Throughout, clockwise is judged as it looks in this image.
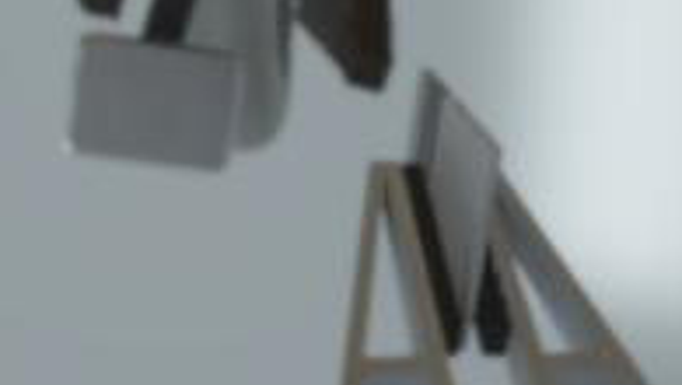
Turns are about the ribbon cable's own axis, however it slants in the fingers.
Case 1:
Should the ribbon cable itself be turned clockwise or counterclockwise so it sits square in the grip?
Counterclockwise
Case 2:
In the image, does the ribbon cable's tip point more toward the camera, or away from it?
Away
